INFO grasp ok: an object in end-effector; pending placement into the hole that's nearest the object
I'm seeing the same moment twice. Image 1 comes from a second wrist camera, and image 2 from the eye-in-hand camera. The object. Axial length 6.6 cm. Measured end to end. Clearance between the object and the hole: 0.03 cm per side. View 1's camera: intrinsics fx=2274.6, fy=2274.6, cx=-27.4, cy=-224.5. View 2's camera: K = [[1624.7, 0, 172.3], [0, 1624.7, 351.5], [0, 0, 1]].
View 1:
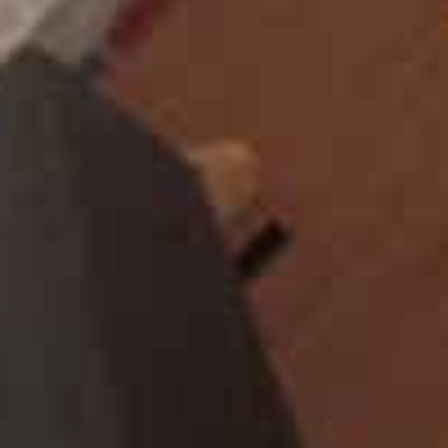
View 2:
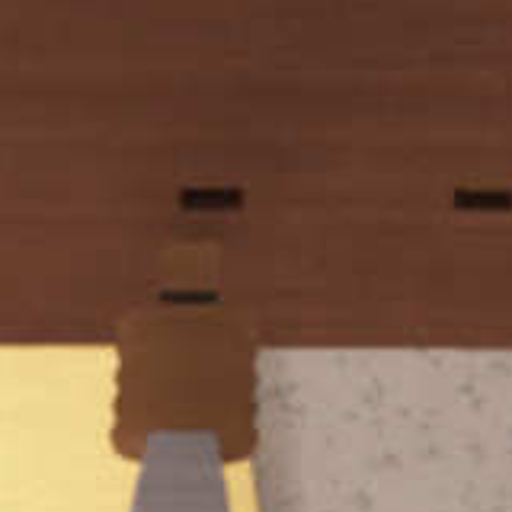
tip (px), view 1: (227, 206)
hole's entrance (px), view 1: (255, 257)
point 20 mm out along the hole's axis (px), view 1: (238, 372)
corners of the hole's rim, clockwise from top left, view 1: (271, 219), (293, 238), (239, 295), (218, 276)
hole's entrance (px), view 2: (211, 199)
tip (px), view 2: (191, 246)
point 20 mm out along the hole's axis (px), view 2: (213, 311)
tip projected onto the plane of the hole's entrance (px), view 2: (191, 239)
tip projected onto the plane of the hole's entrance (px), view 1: (228, 201)
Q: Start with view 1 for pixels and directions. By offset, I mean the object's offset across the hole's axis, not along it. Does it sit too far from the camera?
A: No.
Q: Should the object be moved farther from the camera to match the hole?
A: Yes
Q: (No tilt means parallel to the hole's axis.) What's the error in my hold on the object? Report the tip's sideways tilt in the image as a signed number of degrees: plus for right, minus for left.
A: 14°
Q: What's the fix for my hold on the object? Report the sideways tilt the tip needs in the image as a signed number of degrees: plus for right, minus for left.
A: -14°
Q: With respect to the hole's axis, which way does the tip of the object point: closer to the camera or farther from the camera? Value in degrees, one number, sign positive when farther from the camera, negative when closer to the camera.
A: 11
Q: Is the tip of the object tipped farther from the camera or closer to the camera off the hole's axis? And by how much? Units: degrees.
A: 11 degrees farther
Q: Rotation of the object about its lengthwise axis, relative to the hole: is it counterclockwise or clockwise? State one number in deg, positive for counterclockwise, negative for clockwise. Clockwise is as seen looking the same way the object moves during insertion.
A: 0
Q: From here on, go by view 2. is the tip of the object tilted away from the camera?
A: no
